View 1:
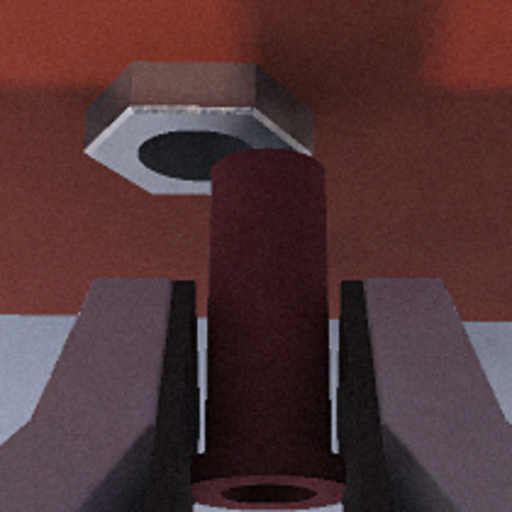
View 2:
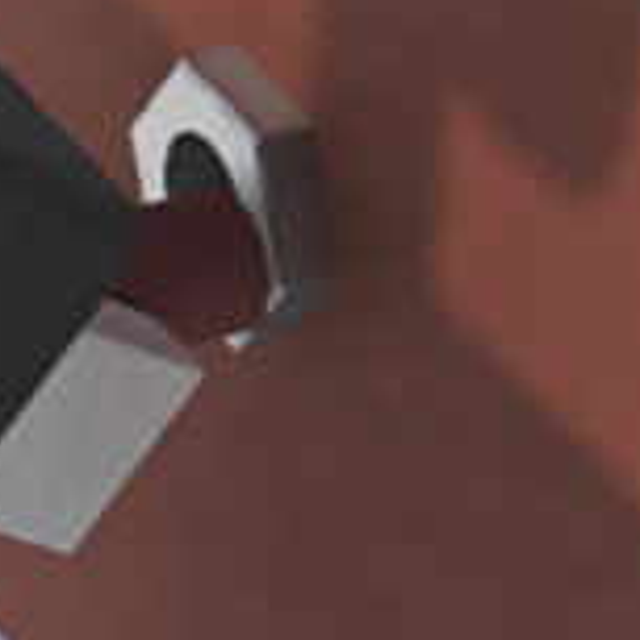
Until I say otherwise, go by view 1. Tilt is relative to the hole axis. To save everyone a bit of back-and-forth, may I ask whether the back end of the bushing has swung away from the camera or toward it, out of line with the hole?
Toward
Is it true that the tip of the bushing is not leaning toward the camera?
Yes
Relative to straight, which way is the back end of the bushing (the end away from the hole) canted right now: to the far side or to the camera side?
Camera side
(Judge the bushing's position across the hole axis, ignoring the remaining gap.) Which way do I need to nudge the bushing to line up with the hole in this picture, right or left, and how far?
Left, 5.8 mm
